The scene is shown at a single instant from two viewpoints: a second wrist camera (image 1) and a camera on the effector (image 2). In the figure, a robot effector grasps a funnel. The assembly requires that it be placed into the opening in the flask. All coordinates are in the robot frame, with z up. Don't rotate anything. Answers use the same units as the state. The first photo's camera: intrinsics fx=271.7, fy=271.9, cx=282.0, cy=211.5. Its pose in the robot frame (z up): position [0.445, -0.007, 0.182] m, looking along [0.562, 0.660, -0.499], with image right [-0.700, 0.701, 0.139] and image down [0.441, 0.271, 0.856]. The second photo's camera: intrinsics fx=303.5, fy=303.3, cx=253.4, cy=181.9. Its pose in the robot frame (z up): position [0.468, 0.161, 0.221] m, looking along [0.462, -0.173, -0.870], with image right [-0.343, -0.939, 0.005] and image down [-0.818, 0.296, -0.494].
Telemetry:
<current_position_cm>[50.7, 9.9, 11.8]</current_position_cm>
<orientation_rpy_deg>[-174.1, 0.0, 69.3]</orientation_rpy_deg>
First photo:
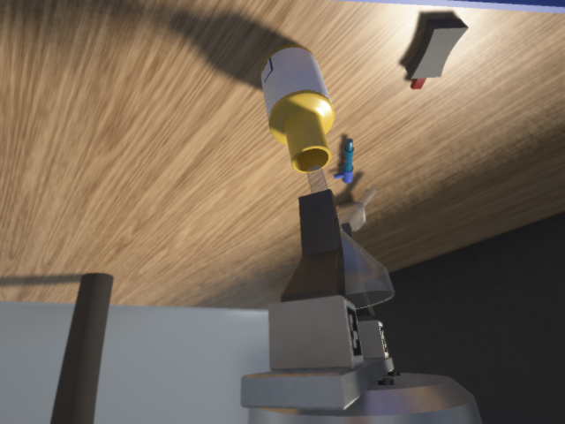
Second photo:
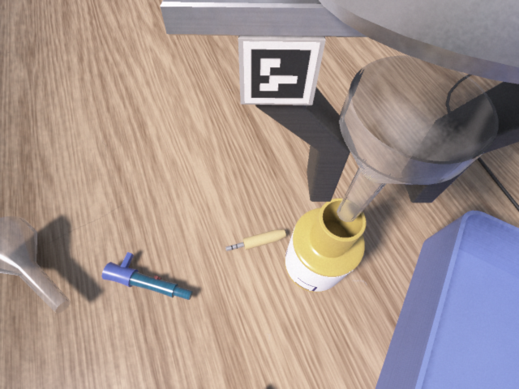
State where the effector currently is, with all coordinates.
[50.7, 9.9, 11.8]
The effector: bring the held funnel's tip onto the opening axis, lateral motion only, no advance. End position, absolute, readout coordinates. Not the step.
[50.7, 9.9, 11.8]
